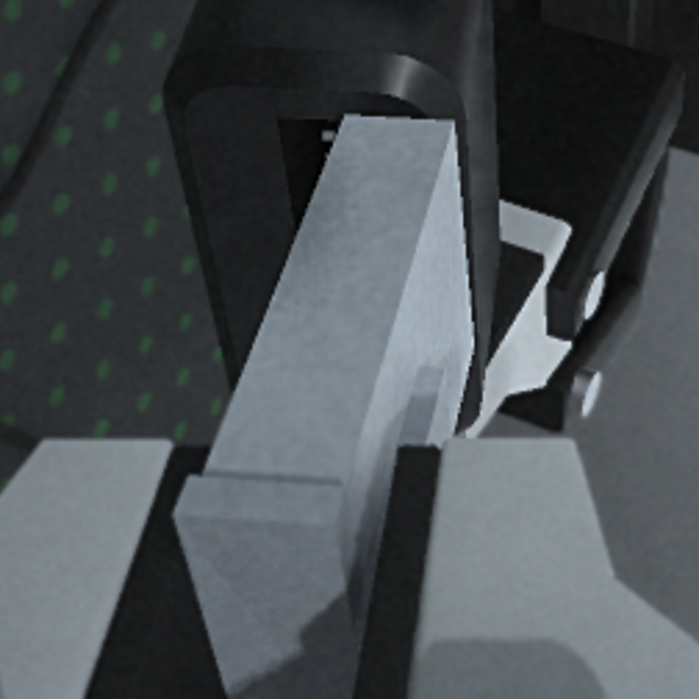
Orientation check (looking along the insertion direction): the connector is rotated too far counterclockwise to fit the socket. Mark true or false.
True

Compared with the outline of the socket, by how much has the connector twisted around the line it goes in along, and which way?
Anticlockwise, 2°.

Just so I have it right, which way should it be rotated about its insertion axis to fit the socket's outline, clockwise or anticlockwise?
Clockwise

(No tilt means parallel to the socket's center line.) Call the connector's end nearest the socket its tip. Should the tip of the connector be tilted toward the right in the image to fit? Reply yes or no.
no

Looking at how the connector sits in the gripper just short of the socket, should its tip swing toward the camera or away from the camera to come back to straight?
Its tip should swing 4° toward the camera.

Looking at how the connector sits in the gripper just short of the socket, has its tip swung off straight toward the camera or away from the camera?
Its tip has swung 4° away from the camera.

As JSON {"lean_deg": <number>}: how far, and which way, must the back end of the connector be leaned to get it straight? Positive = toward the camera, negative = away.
{"lean_deg": -4}

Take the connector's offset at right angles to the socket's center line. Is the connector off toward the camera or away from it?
toward

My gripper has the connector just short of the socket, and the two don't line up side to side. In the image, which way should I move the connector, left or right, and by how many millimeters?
Left, 4 mm
